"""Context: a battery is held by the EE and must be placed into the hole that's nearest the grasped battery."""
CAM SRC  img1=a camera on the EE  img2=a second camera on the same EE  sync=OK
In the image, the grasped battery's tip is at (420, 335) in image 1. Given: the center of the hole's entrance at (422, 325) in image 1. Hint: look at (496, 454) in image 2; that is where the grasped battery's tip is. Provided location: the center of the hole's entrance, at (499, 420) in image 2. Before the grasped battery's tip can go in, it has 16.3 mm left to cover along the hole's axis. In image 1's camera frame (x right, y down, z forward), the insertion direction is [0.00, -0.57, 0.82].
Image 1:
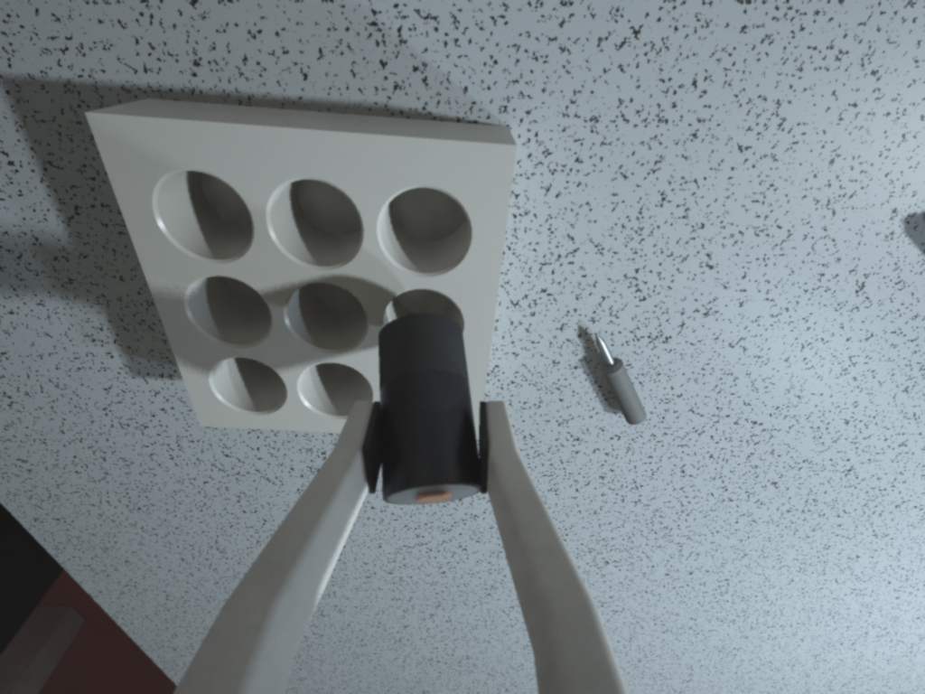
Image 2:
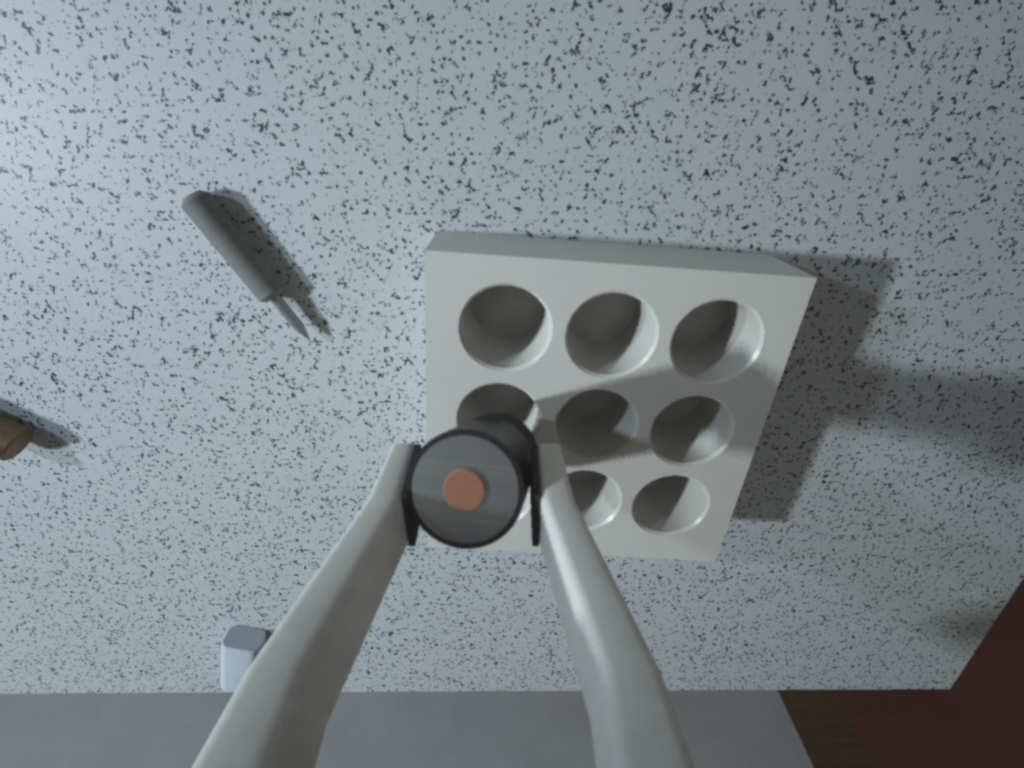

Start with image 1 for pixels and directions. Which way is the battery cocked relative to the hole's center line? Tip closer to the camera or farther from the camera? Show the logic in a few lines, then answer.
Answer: If it were straight, the battery would be seen about 34° from end-on
It's seen about 60° from end-on
Its rear end leans 60 - 34 = 26° farther from the camera, so its tip points closer to the camera
So: Closer
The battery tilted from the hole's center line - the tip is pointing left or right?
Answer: Left
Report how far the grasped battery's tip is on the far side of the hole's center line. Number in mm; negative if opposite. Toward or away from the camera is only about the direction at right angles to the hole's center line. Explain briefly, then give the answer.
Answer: Image 1: tip at (420, 335), hole at (422, 325)
Image 2: tip at (496, 454), hole at (499, 420)
Let g be the gap along the axis, d the offset away from image 1's camera, and s the offset to the right in image 1
s ≈ -0.1 mm
In image 1 it looks 4.2 mm out along the axis: 0.54 g + 0.84 d = 4.2
In image 2 it looks 13.2 mm out along the axis: 0.53 g - 0.84 d - 0.1 s = 13.2
Solving: g = 16.3 mm, d = -5.4 mm
So: -5.4
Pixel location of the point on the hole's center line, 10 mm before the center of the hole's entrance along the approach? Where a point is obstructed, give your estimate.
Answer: (420, 338)
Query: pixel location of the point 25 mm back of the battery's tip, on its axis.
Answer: (425, 394)
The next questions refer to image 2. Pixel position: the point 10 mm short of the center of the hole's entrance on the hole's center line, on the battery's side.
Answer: (498, 433)
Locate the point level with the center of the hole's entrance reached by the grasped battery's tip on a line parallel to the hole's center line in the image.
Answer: (497, 431)
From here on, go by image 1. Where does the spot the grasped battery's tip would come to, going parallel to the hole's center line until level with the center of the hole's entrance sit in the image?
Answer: (423, 314)
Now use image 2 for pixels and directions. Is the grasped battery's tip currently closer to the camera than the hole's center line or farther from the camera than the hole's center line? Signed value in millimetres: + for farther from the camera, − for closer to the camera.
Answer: +5.5
